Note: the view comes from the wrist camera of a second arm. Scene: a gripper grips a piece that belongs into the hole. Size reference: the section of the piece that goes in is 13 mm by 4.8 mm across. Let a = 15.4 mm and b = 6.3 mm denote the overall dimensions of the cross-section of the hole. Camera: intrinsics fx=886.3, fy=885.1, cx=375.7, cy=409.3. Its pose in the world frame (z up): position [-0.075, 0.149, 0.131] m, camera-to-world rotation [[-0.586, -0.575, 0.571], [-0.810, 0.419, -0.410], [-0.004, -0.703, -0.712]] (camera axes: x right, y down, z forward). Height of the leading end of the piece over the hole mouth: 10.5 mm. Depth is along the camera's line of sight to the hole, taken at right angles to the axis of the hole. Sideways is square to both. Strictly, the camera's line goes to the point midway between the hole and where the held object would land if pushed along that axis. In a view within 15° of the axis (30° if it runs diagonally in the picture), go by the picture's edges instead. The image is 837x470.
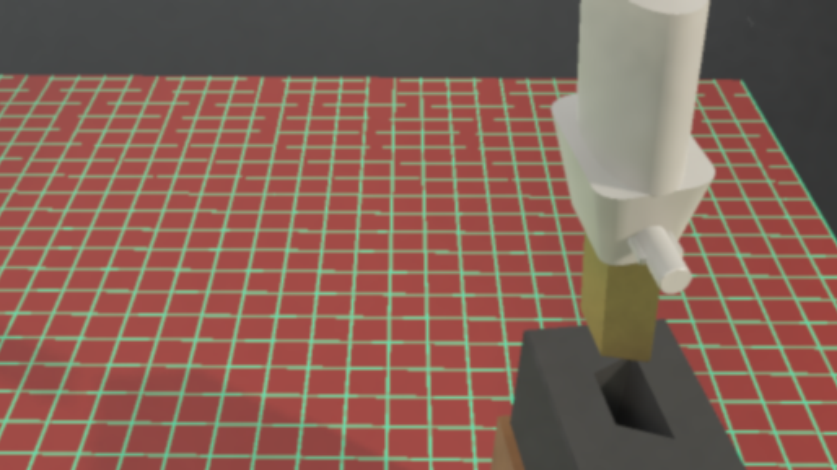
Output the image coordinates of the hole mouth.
x=628, y=396
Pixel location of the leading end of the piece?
x=610, y=329
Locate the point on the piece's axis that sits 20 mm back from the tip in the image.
x=624, y=179
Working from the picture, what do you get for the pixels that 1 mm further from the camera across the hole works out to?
5.5
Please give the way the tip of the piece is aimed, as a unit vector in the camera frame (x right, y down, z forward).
[0.13, 0.68, 0.72]
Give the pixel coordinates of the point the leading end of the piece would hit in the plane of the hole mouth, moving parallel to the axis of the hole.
x=595, y=394
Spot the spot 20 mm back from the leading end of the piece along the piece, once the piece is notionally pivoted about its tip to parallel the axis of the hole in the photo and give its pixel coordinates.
x=647, y=175
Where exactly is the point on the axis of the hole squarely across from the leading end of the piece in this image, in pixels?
x=647, y=331
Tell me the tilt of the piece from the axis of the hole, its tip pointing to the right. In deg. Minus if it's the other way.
6.1
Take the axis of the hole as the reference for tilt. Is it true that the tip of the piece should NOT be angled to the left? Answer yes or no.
no
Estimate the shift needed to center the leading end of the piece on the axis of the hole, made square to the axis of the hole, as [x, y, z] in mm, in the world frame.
[-2.6, -3.2, 0.0]
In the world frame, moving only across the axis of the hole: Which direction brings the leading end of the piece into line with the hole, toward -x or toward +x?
-x
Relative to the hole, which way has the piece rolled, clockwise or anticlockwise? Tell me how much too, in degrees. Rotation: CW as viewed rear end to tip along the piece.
0.0°
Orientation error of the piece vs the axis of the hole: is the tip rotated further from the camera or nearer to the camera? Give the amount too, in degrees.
3.5° further
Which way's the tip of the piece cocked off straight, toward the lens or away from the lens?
Away
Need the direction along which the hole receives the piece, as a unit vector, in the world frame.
[0.00, 0.00, -1.00]
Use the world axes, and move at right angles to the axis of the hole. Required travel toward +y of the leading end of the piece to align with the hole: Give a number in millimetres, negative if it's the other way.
-3.2
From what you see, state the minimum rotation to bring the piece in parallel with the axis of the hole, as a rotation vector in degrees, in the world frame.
[6, -3, 0]
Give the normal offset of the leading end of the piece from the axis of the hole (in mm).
4.1
